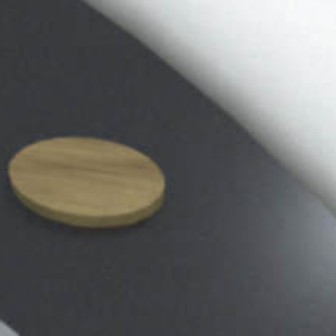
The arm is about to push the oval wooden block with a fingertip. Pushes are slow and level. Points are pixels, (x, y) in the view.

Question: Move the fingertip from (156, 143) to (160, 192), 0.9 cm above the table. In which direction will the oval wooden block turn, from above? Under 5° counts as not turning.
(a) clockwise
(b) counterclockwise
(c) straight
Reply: a
